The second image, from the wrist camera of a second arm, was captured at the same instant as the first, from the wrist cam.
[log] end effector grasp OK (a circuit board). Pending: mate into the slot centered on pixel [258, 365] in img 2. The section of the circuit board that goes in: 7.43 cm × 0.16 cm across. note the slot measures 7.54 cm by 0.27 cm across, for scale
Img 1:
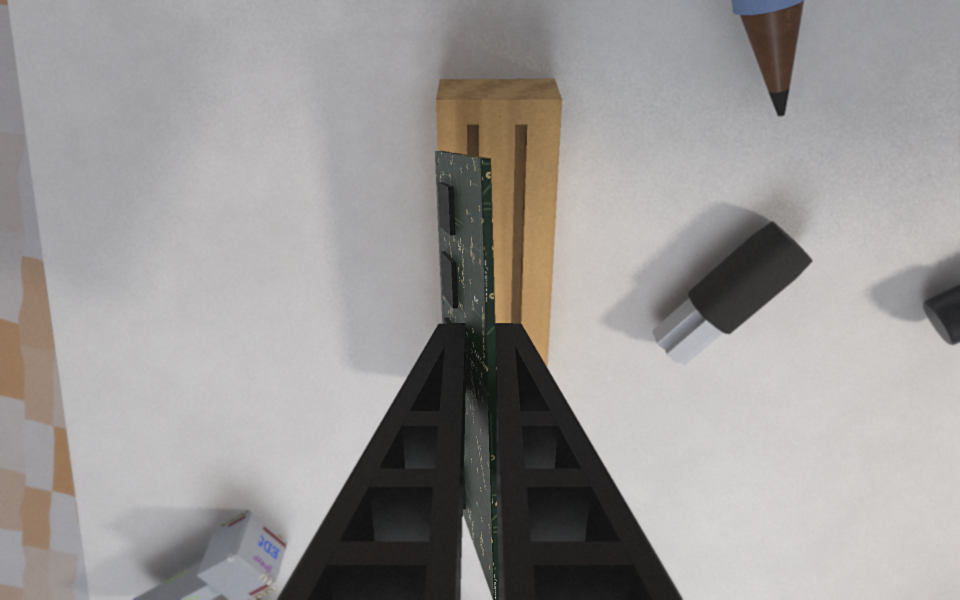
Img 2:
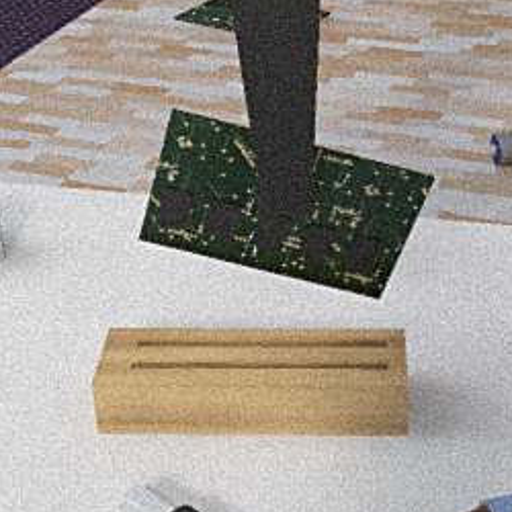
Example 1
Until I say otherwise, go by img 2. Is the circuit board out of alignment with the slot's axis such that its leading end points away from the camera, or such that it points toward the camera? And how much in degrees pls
14° away
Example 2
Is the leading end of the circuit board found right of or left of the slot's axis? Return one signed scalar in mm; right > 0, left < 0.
2.0
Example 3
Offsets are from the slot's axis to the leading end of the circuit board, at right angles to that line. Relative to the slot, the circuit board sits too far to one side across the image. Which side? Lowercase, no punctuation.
right
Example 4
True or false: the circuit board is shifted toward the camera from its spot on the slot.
False
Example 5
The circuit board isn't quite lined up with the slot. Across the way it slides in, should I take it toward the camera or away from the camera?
toward
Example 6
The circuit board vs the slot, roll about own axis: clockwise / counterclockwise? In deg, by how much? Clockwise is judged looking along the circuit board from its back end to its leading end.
0°
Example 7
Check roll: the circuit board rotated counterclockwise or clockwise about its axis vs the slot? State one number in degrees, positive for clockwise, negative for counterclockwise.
0
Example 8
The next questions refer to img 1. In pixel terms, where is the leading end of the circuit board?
(445, 320)
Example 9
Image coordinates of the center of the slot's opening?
(517, 272)
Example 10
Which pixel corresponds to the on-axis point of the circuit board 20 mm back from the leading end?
(460, 345)
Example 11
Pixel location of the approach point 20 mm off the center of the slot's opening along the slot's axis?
(521, 315)
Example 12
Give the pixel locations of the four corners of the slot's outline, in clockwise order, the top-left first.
(515, 126), (527, 126), (519, 391), (509, 391)
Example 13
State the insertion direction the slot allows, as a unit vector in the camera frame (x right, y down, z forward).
[0.00, -0.51, 0.86]
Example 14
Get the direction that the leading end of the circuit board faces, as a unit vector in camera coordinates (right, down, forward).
[-0.20, -0.22, 0.96]
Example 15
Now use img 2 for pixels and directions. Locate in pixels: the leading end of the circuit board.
(260, 268)
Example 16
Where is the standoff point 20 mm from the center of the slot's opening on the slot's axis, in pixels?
(255, 308)
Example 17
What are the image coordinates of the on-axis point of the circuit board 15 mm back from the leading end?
(272, 233)
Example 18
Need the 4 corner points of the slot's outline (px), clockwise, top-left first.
(134, 362), (386, 363), (386, 369), (132, 368)
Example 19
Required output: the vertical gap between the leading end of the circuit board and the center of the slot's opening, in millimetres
22.7
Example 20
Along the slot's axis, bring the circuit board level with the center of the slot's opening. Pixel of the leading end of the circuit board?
(263, 331)
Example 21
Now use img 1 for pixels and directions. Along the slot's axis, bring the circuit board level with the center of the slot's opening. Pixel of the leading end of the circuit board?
(449, 271)
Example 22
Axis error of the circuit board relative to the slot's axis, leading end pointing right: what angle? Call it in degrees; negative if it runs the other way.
-11
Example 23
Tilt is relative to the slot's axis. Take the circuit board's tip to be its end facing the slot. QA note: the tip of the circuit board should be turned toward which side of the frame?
Right
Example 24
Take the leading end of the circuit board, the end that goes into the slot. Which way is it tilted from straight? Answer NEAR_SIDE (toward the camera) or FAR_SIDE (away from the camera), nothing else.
FAR_SIDE
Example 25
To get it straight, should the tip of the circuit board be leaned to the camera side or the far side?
Lean it 18° to the camera side.
